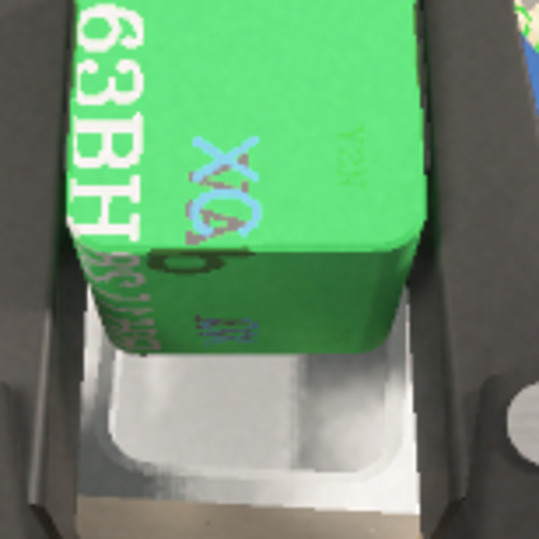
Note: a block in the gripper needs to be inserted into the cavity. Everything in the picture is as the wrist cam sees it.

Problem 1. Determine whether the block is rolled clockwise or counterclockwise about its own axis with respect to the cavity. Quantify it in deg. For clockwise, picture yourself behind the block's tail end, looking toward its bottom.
3.9° counterclockwise
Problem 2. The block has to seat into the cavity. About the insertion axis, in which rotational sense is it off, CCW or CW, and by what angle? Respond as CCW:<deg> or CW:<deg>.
CCW:3.9
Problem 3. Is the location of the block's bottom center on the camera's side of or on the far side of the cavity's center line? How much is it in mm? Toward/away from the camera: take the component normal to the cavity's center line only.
3.2 mm to the far side
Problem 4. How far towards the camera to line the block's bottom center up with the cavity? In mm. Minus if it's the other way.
3.2
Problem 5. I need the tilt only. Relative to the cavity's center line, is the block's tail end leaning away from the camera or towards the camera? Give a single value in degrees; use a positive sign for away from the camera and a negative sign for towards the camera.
-3.0
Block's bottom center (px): [248, 217]
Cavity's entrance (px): [255, 327]
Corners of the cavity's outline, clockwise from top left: [131, 193], [395, 207], [389, 472], [102, 456]
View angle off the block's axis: 19.5°
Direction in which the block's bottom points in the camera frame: [-0.03, 0.41, 0.91]
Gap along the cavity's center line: 15.1 mm
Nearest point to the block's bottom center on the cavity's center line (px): [255, 259]
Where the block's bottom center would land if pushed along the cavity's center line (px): [248, 289]
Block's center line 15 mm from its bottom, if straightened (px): [248, 126]
